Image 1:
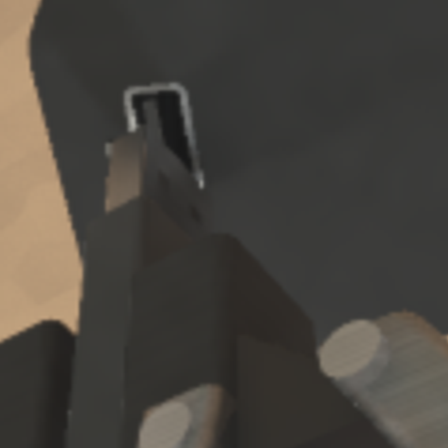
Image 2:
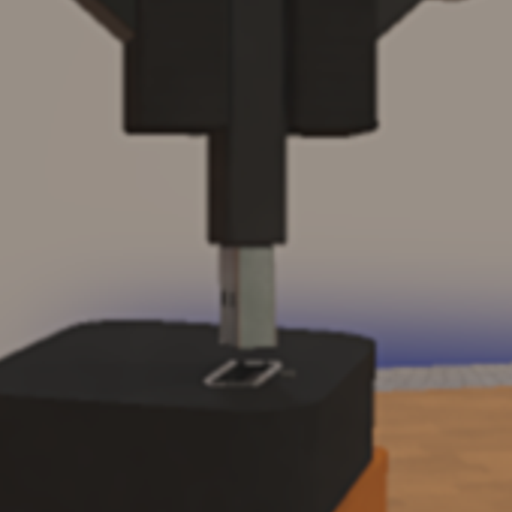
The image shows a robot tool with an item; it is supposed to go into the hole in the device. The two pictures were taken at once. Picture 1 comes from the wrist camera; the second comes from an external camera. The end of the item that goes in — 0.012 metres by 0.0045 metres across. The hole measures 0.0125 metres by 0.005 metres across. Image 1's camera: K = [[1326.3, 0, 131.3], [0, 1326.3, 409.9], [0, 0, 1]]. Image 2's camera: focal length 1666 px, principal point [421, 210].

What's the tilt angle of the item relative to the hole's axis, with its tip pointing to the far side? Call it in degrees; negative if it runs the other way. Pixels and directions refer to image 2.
-7
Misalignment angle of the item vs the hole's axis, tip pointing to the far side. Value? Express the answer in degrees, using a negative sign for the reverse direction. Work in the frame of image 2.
-7
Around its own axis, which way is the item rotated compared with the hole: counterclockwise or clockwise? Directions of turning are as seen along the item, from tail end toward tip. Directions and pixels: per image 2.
counterclockwise
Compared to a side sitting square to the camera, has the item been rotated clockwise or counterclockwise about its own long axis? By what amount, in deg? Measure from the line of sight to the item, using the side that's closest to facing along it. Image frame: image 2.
11° counterclockwise
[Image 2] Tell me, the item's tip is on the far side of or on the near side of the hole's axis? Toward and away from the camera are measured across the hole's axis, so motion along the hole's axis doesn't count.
far side
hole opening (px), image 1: [164, 144]
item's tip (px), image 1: [163, 170]
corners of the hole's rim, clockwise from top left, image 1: [129, 93], [178, 88], [197, 192], [151, 196]
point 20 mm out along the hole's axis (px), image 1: [141, 264]
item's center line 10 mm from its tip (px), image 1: [160, 237]
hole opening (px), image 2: [243, 373]
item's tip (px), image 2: [246, 345]
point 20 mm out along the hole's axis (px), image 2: [247, 206]
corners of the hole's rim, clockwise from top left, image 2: [208, 382], [237, 362], [276, 364], [250, 385]
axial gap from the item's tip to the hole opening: 3.1 mm
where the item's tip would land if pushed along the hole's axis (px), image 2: [245, 371]
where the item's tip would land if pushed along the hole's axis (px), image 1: [166, 153]
